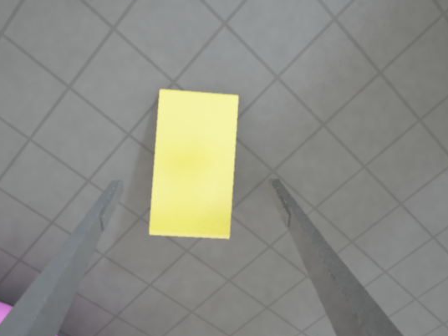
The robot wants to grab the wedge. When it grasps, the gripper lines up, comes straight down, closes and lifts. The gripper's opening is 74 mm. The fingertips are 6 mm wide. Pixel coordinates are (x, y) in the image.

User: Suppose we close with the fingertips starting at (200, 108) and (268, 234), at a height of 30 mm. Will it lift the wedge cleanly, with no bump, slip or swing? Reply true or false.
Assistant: false
